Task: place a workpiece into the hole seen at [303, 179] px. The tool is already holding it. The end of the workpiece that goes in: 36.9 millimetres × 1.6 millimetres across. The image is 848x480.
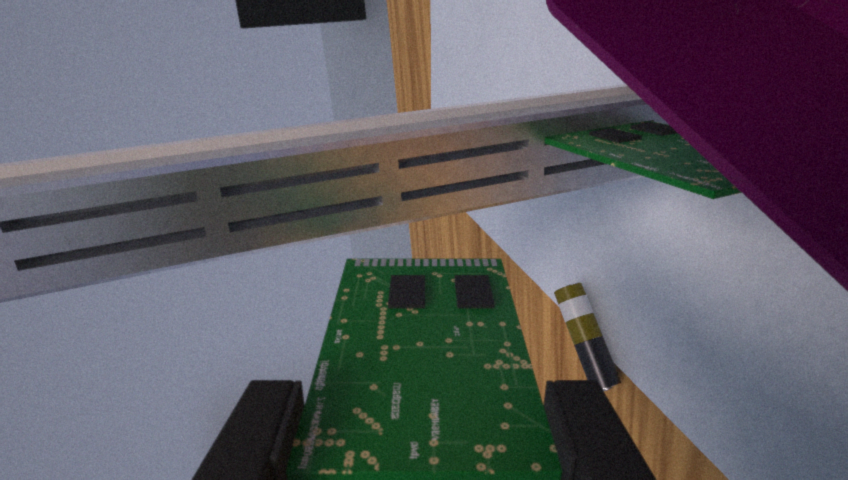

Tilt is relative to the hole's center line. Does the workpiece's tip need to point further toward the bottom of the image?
Yes
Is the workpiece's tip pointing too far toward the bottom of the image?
No
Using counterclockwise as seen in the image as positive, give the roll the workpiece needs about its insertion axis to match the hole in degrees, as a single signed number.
3
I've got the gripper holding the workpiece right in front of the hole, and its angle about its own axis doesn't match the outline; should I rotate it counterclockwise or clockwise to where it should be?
Rotate it 3° counterclockwise.
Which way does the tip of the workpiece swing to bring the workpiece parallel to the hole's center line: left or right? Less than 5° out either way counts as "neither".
left
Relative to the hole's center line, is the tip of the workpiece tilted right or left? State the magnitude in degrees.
right, 21°
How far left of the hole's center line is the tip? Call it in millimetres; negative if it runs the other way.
-24.5
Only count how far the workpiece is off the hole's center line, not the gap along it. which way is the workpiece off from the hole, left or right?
right
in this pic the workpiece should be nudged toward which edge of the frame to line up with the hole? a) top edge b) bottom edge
a
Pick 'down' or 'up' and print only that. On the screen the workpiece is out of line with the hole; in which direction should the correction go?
up
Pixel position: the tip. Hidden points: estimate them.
x=424, y=261
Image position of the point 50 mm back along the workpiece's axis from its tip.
x=424, y=410
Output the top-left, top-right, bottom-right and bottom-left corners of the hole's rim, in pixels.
x=219, y=187, x=378, y=162, x=379, y=172, x=221, y=197
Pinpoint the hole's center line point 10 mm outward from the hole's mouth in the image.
x=310, y=190
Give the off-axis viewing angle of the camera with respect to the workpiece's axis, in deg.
28°
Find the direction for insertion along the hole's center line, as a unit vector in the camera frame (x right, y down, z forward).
[-0.35, -0.34, 0.87]
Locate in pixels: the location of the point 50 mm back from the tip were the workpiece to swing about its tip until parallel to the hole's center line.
x=536, y=380
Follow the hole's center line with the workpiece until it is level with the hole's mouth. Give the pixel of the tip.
x=401, y=237
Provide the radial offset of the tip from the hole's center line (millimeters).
30.6 mm
